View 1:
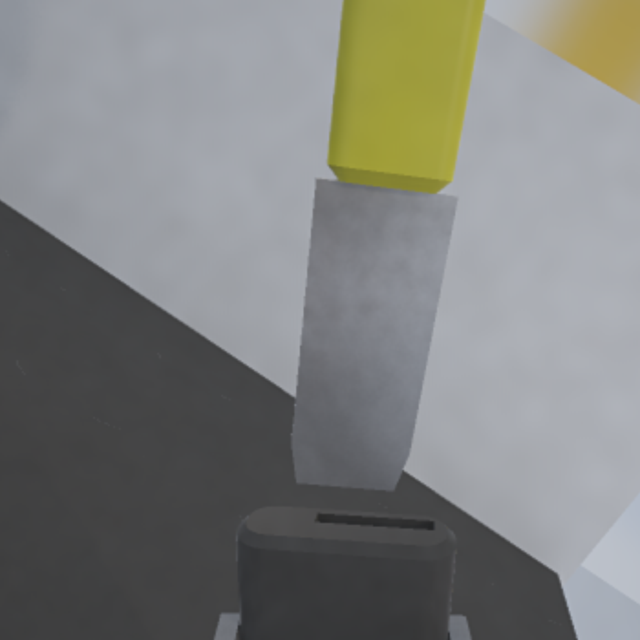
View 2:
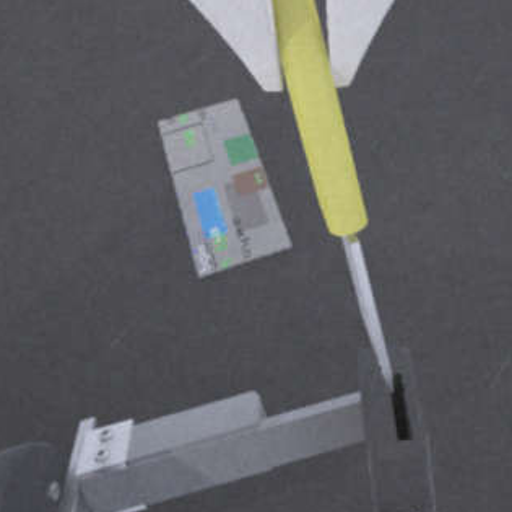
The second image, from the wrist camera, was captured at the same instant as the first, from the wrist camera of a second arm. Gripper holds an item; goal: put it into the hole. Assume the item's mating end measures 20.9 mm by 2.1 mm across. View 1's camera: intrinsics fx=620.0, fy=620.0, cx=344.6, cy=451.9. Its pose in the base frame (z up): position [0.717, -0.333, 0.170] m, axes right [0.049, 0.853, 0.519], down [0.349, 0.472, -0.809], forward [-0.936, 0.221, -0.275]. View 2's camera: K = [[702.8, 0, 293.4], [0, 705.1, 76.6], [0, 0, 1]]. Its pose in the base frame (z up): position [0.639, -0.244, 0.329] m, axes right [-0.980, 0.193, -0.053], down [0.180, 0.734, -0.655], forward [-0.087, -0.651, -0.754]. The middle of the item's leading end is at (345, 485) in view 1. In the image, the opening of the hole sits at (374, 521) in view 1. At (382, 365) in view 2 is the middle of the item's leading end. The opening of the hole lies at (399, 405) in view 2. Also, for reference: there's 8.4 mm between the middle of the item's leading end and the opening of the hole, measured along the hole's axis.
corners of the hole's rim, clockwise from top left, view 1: (317, 513), (434, 521), (435, 530), (314, 522)
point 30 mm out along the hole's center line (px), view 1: (381, 366)
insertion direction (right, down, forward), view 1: [-0.02, 0.94, 0.35]
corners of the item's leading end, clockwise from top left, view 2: (371, 342), (375, 341), (393, 391), (389, 392)
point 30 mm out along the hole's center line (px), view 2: (388, 311)
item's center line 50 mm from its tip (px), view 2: (344, 218)
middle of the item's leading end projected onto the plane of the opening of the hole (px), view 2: (385, 390)
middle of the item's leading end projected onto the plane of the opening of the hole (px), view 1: (344, 527)

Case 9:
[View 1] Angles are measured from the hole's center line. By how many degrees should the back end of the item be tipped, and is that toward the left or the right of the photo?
5.9°, toward the left.

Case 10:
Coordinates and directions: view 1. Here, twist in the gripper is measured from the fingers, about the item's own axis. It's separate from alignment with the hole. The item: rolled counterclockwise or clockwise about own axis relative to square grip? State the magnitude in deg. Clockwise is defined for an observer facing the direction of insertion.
counterclockwise, 10.1°

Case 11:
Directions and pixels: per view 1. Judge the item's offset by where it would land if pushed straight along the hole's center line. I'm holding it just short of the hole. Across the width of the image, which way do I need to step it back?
To the right.

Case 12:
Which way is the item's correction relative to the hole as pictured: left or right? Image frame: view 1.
Right

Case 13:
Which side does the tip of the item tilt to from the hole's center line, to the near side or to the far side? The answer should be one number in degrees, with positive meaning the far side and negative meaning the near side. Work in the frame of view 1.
5.8

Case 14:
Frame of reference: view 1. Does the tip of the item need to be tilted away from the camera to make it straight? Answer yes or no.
no

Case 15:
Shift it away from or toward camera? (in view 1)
Away

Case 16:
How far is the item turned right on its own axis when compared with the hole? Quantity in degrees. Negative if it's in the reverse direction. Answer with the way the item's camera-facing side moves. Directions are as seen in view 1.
9.2

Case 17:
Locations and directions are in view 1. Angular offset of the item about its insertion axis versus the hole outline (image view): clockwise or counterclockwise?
counterclockwise
